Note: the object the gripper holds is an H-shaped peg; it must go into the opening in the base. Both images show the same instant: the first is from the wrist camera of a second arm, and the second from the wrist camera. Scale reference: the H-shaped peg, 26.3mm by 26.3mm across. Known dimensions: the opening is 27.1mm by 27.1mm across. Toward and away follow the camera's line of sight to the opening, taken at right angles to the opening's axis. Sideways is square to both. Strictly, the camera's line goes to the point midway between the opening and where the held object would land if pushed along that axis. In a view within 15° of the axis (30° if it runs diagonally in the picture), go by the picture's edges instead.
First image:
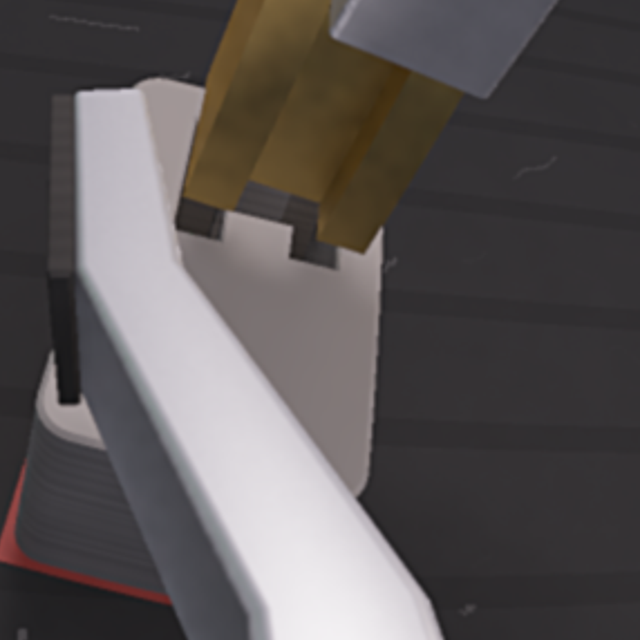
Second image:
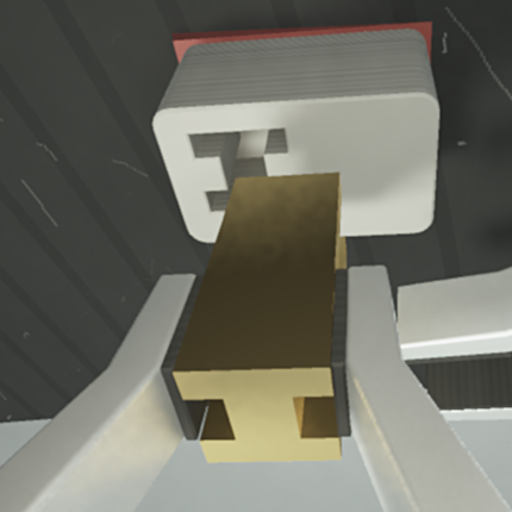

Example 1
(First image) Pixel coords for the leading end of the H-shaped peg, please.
(282, 160)
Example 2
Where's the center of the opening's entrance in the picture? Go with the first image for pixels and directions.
(263, 189)
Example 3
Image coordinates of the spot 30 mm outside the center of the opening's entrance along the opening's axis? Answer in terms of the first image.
(310, 49)
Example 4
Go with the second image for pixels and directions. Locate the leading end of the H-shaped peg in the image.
(294, 219)
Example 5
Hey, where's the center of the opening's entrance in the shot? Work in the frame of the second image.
(245, 173)
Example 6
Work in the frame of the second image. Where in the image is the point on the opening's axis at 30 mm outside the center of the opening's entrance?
(230, 241)
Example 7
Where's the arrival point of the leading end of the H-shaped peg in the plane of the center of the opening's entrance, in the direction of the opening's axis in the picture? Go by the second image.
(299, 173)
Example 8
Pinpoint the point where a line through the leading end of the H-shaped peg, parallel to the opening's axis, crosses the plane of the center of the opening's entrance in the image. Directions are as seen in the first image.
(248, 257)
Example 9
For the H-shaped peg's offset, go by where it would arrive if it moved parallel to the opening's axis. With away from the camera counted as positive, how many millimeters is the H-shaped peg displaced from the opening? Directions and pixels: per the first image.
-15.8 mm
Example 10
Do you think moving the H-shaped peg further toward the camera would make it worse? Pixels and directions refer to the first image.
Yes
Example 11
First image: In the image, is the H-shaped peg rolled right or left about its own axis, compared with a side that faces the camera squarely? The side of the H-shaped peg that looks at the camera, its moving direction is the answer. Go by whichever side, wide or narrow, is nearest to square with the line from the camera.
Right
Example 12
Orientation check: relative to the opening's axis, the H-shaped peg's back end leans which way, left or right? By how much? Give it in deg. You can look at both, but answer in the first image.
6° right
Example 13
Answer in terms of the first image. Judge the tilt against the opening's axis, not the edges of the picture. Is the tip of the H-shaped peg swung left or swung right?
It's swung left.
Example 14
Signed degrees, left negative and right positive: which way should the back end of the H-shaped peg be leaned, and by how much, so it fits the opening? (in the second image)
+2°
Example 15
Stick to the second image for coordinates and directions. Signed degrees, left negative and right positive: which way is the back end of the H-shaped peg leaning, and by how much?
-2°
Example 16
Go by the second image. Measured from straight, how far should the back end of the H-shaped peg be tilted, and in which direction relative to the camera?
6°, away from the camera
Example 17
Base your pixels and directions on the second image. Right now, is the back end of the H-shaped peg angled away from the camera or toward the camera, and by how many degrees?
Toward the camera, 6 degrees
